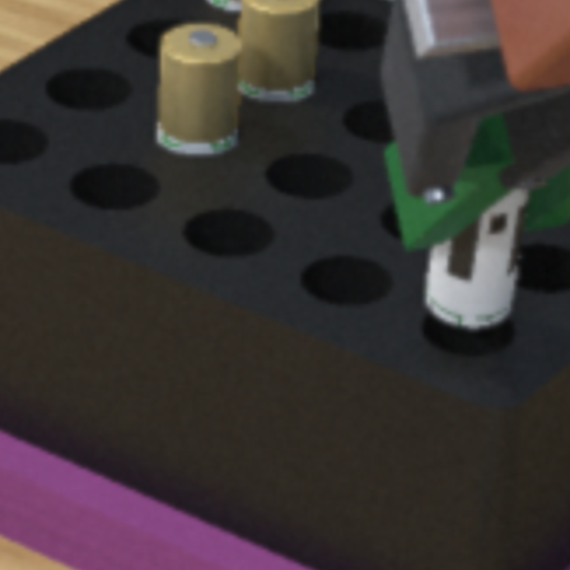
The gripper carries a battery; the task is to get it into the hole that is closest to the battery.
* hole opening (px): (468, 329)
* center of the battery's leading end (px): (468, 300)
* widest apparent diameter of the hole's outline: 94 px
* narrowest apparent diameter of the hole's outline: 52 px
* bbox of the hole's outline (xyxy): [421, 303, 515, 356]
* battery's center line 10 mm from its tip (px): (475, 253)
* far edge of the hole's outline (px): (470, 304)
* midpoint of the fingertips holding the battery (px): (474, 187)
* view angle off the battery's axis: 52°
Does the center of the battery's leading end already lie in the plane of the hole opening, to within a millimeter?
no
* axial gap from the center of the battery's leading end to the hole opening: 5 mm
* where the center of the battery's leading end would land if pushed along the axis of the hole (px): (466, 327)
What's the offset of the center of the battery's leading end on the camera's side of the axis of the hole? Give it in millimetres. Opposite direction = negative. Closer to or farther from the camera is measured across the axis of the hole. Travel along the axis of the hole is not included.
-1
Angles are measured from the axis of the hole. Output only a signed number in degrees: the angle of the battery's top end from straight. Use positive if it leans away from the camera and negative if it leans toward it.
-6
